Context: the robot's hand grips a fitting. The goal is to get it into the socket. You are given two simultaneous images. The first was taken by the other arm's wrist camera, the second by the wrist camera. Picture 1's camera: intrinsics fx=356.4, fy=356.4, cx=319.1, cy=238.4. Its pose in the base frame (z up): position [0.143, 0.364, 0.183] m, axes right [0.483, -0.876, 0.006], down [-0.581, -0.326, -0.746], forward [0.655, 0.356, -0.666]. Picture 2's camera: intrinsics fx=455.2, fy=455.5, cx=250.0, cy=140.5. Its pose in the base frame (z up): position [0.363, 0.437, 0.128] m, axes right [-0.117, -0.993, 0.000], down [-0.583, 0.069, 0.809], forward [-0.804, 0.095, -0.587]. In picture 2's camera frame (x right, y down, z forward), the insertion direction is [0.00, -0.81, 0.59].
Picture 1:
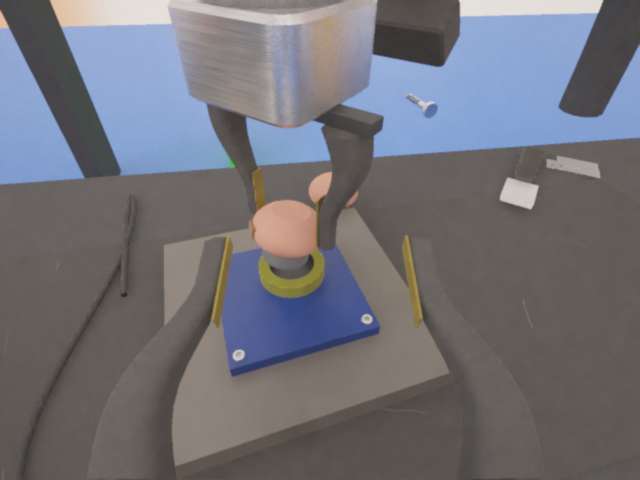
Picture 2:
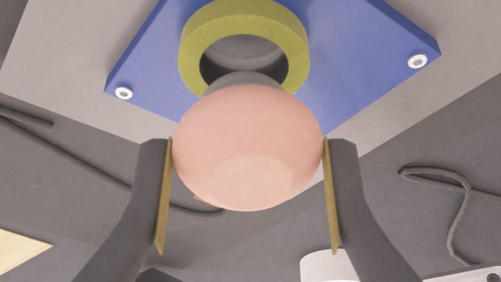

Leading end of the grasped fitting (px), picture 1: (285, 255)
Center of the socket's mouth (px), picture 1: (291, 262)
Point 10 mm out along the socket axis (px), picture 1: (290, 250)
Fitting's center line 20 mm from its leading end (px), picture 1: (289, 226)
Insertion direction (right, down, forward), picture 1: [-0.01, 0.75, 0.67]
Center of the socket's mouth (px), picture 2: (244, 68)
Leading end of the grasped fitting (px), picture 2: (244, 106)
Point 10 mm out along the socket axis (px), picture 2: (243, 93)
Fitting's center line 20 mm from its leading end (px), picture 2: (248, 154)
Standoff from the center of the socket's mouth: 0.010 m
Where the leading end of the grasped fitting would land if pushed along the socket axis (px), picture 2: (244, 81)
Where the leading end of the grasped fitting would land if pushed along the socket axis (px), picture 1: (286, 267)
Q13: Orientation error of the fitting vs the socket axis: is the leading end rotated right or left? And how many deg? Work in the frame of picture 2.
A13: 3.5 deg left
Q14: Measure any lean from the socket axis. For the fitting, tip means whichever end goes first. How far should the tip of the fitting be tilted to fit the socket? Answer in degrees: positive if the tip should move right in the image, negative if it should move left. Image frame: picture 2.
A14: +3.5°
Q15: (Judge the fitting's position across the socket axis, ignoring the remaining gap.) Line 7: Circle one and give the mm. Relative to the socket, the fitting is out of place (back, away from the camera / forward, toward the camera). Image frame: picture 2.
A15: Back, away from the camera, 5 mm
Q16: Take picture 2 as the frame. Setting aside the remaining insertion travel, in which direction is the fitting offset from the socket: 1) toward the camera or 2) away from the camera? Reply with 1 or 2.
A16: 2
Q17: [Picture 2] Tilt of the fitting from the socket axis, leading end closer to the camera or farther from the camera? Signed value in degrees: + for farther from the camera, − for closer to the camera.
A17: 10.6
